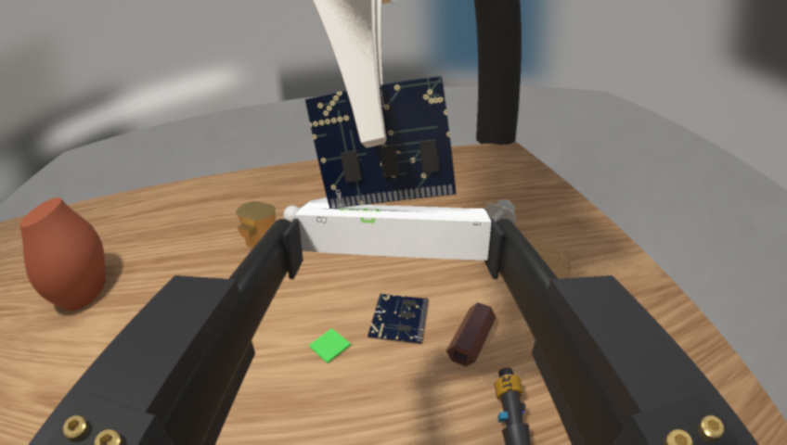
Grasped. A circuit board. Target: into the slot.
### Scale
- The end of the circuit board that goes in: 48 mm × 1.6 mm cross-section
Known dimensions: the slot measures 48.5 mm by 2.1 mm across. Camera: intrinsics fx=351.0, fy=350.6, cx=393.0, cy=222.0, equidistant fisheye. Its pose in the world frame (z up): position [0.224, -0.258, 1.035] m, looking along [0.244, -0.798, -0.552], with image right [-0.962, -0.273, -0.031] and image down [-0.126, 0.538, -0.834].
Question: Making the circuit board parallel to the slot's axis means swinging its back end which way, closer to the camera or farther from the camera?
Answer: Farther
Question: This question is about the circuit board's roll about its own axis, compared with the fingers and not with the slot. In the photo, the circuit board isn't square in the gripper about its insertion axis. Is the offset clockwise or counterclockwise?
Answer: Clockwise
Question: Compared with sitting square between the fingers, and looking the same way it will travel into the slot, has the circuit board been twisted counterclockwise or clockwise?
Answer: clockwise
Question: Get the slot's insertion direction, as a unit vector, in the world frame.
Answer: [-0.04, 0.27, -0.96]
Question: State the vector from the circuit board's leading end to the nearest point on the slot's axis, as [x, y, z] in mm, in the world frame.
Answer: [7.3, 0.3, -0.2]
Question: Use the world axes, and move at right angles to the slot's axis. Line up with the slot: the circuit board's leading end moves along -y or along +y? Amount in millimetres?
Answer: +y, 0.3 mm
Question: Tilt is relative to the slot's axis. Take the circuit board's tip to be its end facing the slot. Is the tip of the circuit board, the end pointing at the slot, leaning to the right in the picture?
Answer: Yes
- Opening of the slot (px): (372, 209)
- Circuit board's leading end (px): (391, 201)
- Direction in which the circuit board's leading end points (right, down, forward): [0.16, 0.91, 0.39]
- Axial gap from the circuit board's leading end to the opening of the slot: 3.9 mm
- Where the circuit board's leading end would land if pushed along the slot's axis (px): (391, 211)
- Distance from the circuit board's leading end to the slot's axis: 7.3 mm
